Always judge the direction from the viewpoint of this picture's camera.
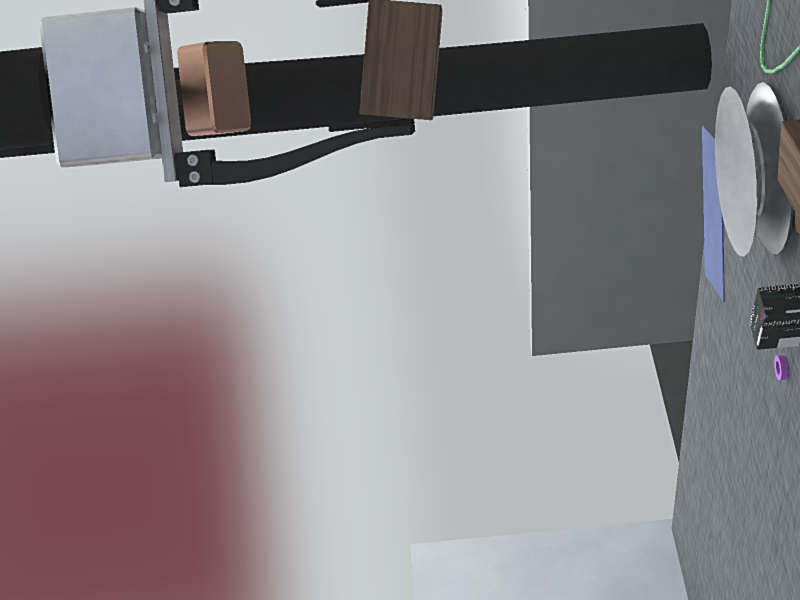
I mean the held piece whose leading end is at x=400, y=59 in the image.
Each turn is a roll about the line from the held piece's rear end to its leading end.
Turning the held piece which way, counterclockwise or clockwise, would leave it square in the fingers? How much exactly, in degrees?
Counterclockwise, 11°

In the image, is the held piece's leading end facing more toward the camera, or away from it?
Toward

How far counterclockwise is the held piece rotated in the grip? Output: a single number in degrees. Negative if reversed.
-11
